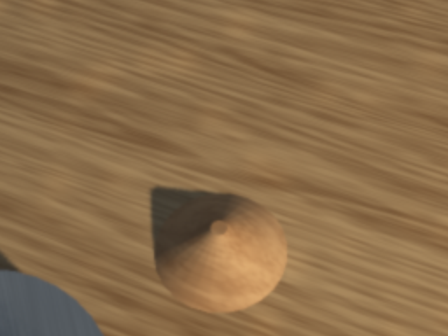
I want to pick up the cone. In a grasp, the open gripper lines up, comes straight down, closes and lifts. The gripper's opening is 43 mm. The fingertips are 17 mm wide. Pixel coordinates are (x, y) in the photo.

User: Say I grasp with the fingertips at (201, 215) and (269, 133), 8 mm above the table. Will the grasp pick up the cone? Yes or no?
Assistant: No
